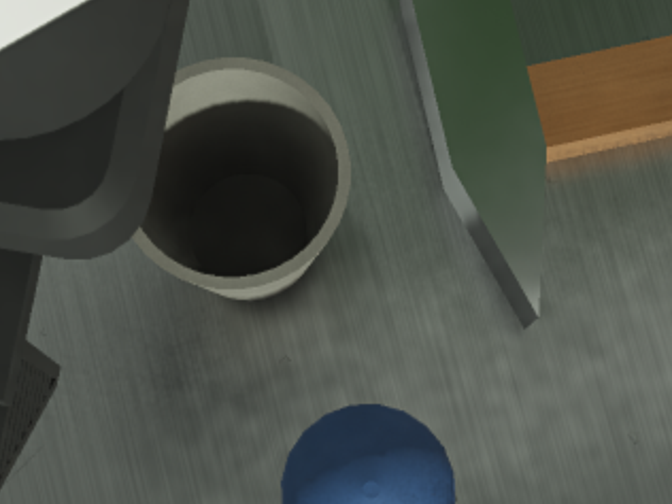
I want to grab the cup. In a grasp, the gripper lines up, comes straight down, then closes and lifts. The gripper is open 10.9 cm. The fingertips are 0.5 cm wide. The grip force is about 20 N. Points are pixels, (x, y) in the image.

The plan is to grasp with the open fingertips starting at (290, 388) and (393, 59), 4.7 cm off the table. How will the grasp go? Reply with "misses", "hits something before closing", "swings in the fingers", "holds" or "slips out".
slips out
